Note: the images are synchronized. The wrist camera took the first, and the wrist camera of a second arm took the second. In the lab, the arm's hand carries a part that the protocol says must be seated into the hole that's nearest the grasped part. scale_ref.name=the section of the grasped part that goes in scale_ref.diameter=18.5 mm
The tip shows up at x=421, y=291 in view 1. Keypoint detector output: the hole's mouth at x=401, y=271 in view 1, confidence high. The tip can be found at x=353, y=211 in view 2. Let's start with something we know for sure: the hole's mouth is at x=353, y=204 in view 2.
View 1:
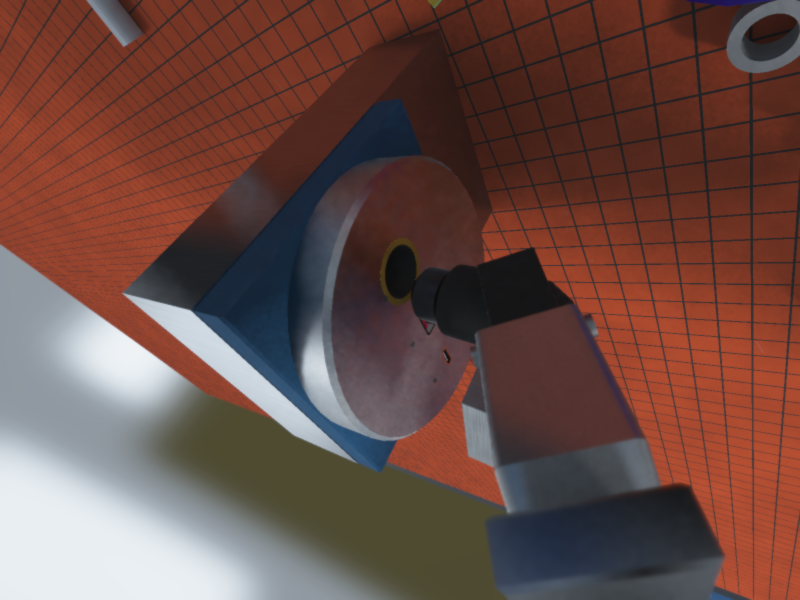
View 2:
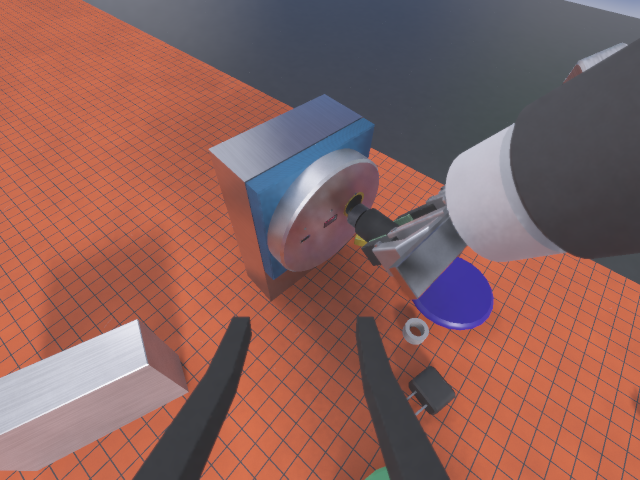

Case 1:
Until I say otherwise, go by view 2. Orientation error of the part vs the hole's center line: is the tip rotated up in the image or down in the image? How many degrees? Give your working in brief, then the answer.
Tip at x=353, y=211
30 mm back along its center line: x=381, y=233
If it were straight, that would be at x=382, y=234
The difference has a component of 0.9 px up in the image
At about 1.36 px/mm, that's 0.9 / 1.36 = 0.7 mm
Its back end leans asin(0.7 / 30) = 1° that way, so its tip points down in the image
Answer: Down, 1°
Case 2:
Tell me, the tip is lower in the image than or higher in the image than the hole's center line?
Lower
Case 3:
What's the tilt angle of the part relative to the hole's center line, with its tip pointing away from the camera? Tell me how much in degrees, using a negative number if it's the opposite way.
5
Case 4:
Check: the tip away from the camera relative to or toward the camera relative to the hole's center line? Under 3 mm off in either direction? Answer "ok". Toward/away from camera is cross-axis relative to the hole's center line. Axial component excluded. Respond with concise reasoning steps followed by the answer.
View 2: tip at x=353, y=211, hole at x=353, y=204
View 1: tip at x=421, y=291, hole at x=401, y=271
Let g be the gap along the axis, d the offset away from view 2's camera, and s the offset downward in view 2
s ≈ 5.0 mm
In view 2 it looks 3.3 mm out along the axis: 0.91 g + 0.41 d = 3.3
In view 1 it looks 6.1 mm across the axis (down is positive): -1.0 d + 0.06 s = 6.1
Solving: g = 6.2 mm, d = -5.8 mm
Answer: Toward
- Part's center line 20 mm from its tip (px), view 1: x=472, y=304
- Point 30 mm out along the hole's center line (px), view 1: x=480, y=280
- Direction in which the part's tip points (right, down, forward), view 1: [-0.78, -0.21, 0.58]
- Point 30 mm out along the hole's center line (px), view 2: x=382, y=226
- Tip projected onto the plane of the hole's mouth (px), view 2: x=347, y=207
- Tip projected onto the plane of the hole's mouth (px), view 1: x=407, y=289
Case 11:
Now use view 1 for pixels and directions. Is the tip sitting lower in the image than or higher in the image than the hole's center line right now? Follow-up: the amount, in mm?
Lower, 6.0 mm
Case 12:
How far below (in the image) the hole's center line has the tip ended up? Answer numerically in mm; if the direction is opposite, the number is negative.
6.0
